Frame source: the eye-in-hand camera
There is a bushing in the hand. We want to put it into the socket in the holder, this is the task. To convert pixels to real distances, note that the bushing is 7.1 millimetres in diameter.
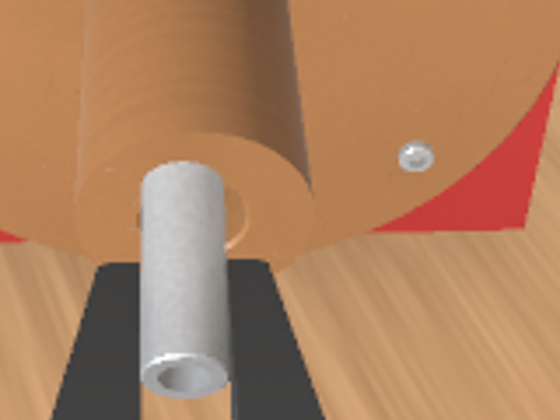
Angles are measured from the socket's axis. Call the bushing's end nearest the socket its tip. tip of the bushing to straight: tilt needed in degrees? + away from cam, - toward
+9°
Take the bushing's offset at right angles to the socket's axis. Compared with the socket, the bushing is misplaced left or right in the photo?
Left
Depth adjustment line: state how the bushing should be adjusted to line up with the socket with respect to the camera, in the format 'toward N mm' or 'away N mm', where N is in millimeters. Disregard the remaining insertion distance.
away 7.5 mm
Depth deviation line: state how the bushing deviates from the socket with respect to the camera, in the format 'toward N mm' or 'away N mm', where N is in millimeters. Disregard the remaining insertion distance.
toward 7.5 mm
